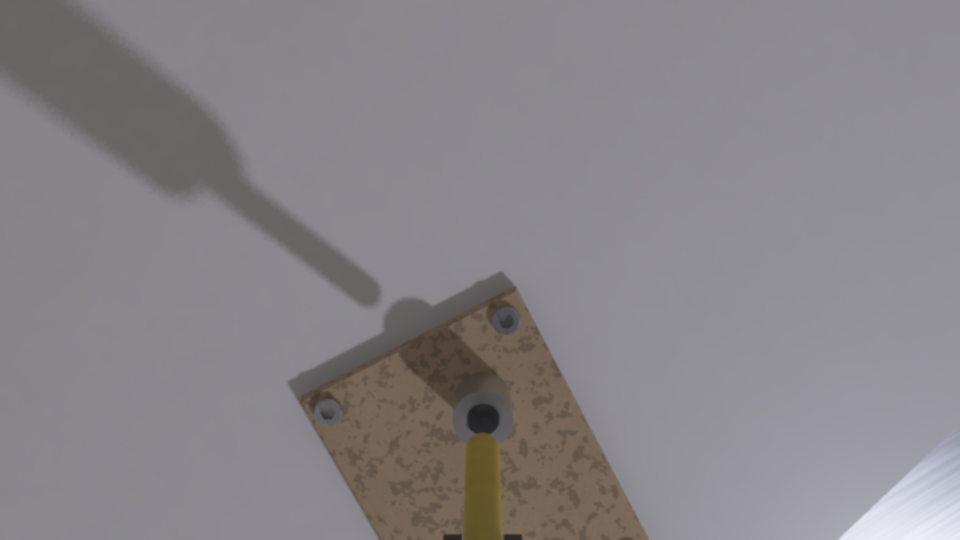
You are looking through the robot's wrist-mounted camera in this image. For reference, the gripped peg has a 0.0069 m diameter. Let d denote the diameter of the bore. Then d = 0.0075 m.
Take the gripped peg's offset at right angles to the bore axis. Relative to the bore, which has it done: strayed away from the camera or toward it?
away
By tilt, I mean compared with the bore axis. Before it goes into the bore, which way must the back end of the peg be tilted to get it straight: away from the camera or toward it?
The back end must be tilted 9° toward the camera.
